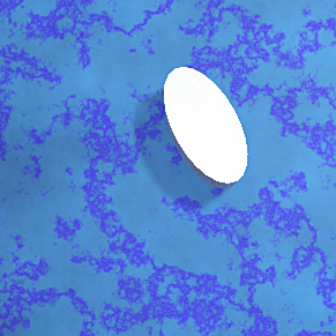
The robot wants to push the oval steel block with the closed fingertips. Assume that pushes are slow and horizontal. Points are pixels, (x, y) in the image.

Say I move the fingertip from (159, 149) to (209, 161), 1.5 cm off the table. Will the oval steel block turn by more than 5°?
Yes.
